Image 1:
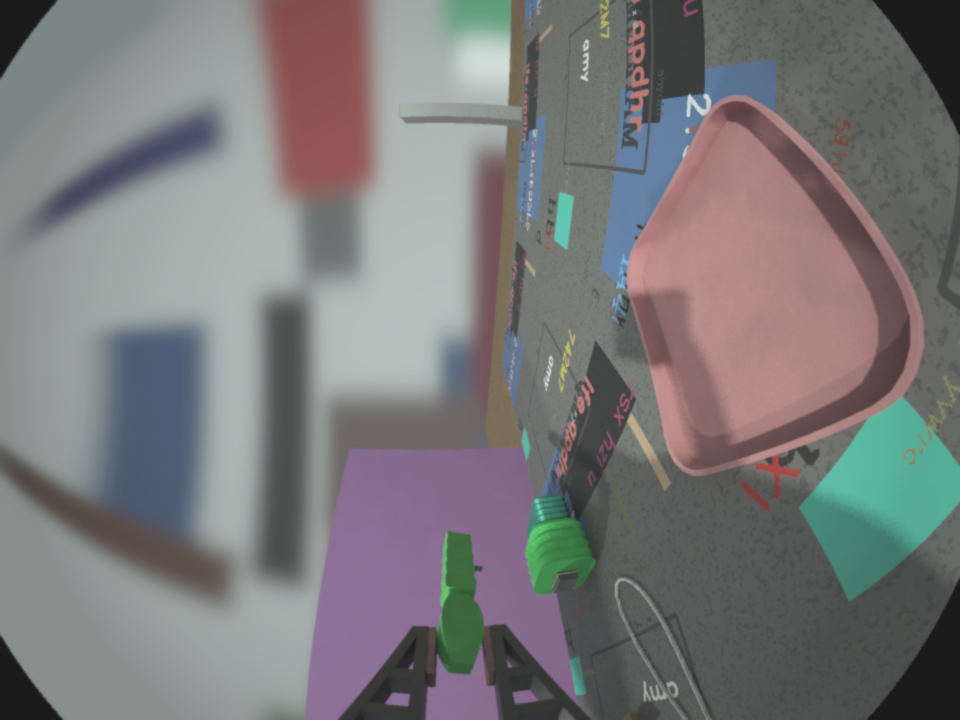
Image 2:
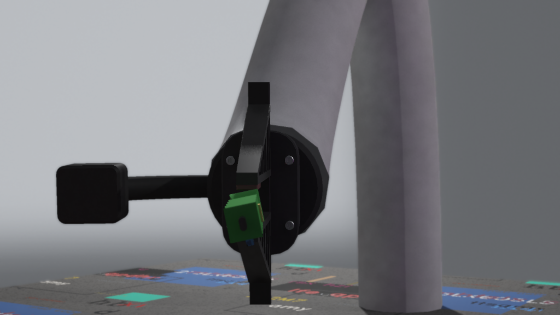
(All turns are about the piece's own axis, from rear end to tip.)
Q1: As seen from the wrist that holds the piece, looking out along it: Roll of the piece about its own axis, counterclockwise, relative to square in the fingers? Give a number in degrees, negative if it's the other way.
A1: -11
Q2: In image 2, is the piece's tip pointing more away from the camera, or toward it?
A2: toward
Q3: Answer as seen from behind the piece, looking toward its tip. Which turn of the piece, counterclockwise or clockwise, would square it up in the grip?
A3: counterclockwise
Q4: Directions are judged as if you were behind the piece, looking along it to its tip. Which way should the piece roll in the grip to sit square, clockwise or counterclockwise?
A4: counterclockwise
